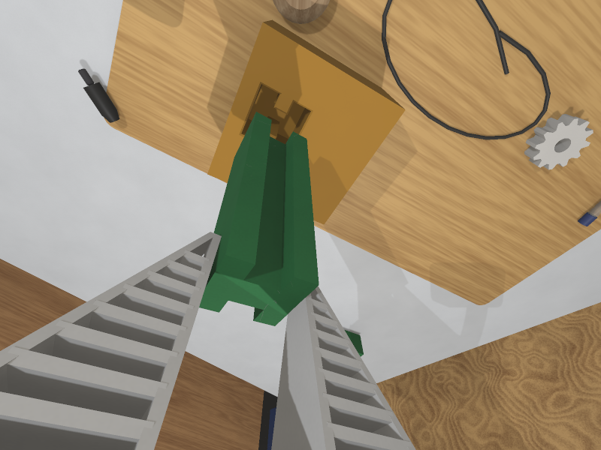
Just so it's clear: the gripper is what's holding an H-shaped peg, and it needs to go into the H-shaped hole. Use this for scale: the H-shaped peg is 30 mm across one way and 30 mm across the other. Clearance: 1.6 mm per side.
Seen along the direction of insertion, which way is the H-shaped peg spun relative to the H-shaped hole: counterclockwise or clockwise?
It's spun clockwise.
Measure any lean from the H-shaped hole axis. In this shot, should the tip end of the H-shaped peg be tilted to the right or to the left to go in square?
It should be tilted to the right.
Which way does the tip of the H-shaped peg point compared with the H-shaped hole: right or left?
Left
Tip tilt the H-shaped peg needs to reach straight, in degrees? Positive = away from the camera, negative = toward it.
+7.0°
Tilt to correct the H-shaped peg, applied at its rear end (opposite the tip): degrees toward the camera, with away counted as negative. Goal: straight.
7.0°
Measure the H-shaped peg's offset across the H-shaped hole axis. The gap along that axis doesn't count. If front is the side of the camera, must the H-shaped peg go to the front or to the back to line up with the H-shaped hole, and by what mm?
To the front, 4.7 mm.
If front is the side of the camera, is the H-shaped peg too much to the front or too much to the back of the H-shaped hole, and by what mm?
Too much to the back, 4.7 mm.
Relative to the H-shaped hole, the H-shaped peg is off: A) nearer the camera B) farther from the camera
B
